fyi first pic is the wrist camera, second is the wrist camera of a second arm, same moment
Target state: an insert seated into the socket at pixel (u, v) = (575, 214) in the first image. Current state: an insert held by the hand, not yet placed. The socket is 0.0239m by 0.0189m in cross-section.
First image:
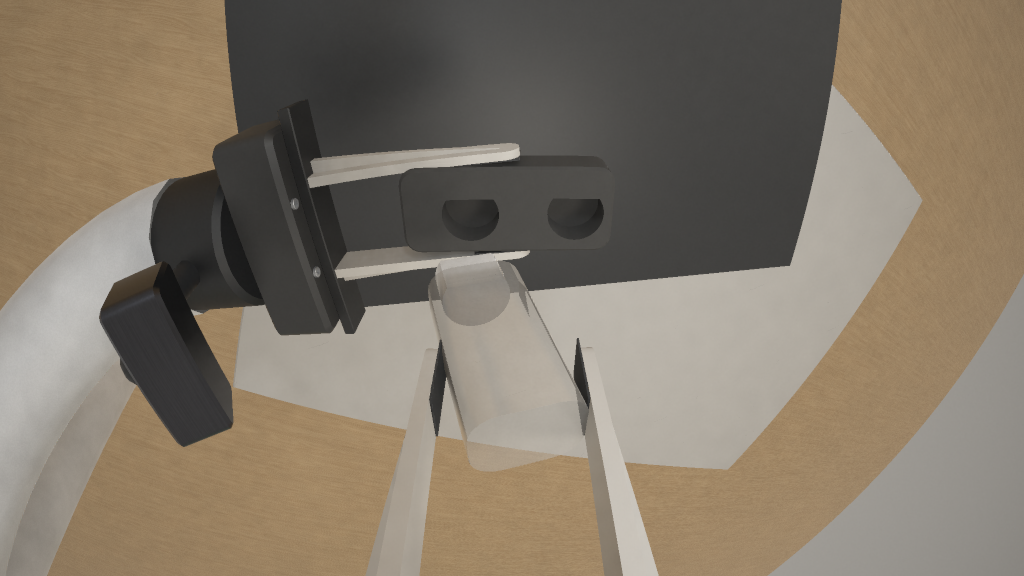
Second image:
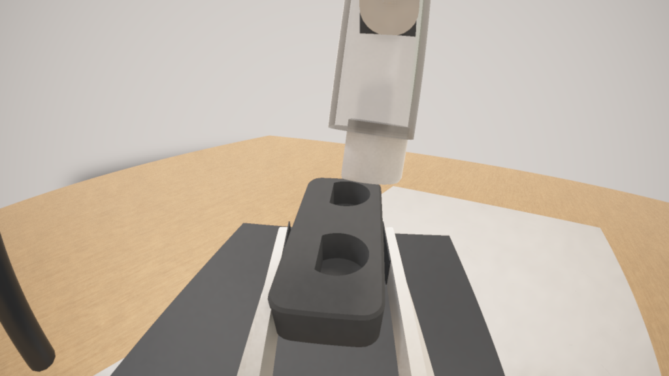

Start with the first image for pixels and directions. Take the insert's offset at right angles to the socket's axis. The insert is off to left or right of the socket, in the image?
Left

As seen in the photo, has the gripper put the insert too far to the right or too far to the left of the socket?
It has put it too far to the left.

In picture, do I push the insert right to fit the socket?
Yes

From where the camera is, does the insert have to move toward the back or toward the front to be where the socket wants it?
front

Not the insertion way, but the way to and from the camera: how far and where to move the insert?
5 mm closer to the camera

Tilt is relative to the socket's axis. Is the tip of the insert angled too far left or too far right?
Too far left

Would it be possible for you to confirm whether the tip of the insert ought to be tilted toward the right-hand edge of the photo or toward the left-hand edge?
It ought to be tilted toward the right-hand edge.

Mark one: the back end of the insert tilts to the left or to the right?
right

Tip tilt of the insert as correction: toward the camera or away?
As correction, the tip should be tilted 7° away from the camera.

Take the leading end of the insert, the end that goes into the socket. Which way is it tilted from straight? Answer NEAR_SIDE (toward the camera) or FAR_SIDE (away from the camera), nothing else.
NEAR_SIDE

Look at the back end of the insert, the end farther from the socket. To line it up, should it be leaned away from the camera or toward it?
Toward it
